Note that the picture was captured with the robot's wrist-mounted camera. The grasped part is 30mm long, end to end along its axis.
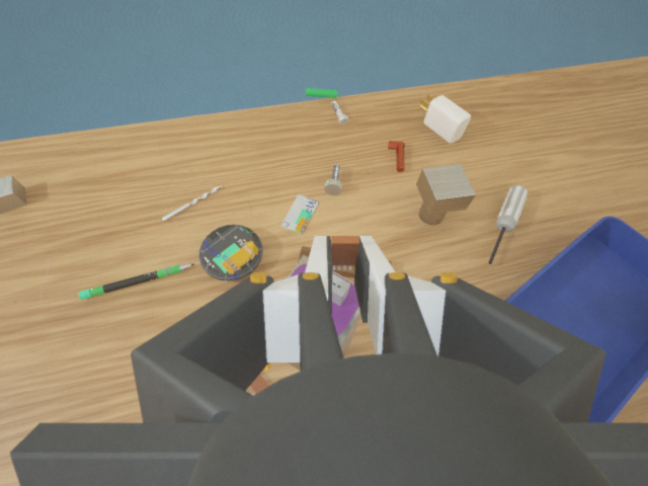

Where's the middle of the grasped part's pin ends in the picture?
(341, 269)
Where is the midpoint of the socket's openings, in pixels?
(332, 282)
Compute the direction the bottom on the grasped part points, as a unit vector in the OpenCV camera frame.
[0.00, 0.46, 0.89]
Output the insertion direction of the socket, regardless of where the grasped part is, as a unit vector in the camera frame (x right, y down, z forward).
[-0.04, 0.51, 0.86]
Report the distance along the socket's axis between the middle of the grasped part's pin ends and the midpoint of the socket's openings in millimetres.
6.6 mm
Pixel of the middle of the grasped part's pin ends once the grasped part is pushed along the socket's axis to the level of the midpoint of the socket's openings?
(340, 275)
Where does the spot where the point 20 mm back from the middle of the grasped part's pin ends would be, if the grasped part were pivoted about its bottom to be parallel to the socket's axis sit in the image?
(345, 248)
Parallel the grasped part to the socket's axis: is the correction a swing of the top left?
no
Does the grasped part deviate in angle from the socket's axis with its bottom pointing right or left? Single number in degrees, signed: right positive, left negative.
1.6
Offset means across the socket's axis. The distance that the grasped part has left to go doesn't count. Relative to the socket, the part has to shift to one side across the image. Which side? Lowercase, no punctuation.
left
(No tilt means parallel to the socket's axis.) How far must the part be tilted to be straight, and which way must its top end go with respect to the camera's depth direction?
3.4 degrees, top end away from the camera
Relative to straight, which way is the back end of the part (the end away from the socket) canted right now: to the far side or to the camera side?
Camera side
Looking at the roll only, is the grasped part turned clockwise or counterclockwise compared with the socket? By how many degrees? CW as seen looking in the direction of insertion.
30.9° counterclockwise
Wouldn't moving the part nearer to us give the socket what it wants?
Yes
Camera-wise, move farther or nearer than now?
Nearer
